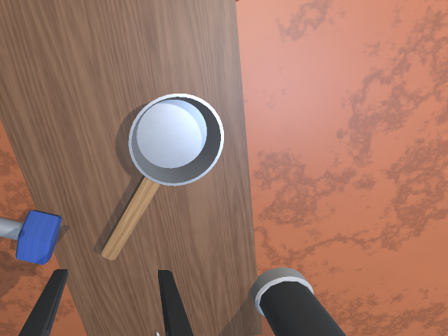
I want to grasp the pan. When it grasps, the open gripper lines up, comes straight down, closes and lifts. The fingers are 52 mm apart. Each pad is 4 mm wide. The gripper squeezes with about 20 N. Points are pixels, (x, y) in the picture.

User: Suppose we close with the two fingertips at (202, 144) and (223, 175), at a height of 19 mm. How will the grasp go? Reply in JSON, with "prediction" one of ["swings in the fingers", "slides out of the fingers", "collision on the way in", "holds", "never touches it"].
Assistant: {"prediction": "swings in the fingers"}
